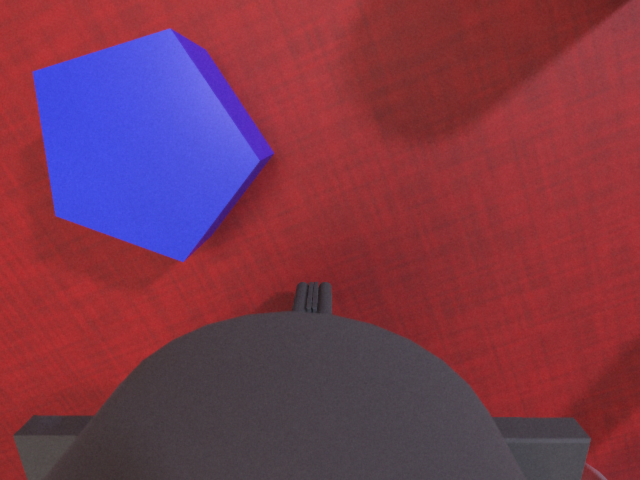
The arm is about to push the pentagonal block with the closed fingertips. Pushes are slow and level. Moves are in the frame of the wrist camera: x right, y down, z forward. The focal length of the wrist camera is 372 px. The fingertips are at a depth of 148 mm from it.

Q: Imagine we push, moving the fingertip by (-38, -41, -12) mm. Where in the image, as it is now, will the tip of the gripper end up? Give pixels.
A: (209, 189)

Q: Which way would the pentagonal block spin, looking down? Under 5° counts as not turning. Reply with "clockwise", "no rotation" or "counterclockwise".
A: no rotation
